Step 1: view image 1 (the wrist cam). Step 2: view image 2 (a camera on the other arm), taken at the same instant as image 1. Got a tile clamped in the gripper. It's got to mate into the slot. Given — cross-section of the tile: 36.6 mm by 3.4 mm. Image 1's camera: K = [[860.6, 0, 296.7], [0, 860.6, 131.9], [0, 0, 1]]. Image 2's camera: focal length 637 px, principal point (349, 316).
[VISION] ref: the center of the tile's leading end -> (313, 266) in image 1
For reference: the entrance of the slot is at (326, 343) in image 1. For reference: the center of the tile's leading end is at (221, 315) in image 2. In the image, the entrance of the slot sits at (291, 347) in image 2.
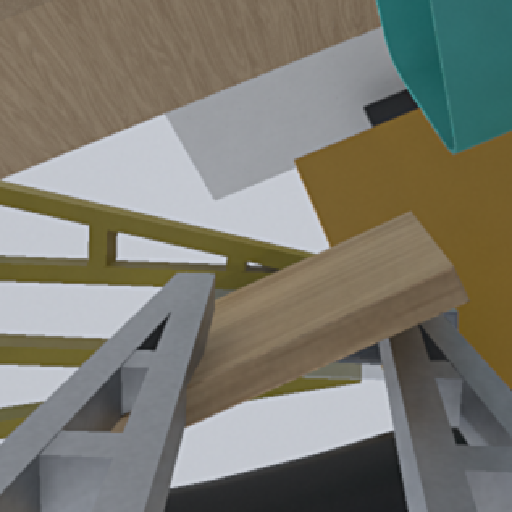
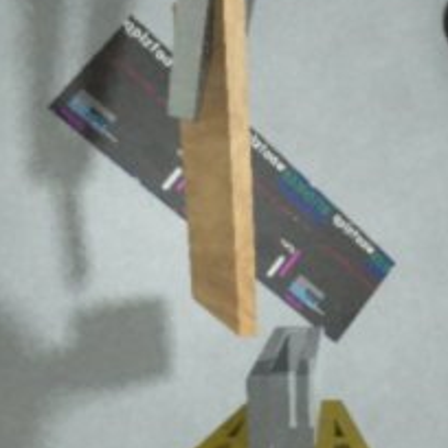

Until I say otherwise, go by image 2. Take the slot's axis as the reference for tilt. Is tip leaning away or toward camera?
away
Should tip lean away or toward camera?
toward
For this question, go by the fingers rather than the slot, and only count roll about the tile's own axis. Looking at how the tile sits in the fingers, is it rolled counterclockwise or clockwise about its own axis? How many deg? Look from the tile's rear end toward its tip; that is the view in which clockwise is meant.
counterclockwise, 27°
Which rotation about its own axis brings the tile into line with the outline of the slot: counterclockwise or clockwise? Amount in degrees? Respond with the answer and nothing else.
clockwise, 27°
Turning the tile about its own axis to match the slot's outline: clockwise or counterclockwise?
clockwise
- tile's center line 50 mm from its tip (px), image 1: (289, 334)
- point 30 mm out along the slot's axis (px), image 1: (332, 395)
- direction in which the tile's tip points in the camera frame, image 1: [0.07, 0.01, 1.00]
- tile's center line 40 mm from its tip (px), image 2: (210, 116)
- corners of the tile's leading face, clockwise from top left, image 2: (191, 299), (206, 297), (257, 336), (239, 338)
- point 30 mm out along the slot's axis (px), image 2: (288, 206)
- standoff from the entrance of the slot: 8 mm
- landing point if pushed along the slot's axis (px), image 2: (222, 350)
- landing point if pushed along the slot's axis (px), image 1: (312, 260)
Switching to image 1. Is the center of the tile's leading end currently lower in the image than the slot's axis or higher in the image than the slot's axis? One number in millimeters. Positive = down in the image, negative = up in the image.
-14
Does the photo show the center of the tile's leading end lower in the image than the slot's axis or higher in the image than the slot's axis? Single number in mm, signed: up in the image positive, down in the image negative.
14
